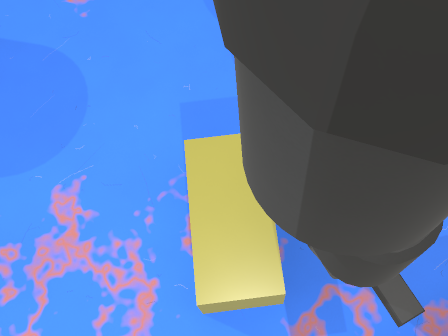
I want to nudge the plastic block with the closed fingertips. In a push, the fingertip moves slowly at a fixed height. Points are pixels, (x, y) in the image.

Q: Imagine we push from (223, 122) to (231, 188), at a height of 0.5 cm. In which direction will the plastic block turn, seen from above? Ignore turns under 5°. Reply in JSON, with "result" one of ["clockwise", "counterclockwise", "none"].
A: {"result": "none"}

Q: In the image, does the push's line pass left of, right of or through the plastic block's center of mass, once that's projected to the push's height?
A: Through it

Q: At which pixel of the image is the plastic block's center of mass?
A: (232, 220)

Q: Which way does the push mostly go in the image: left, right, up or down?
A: down
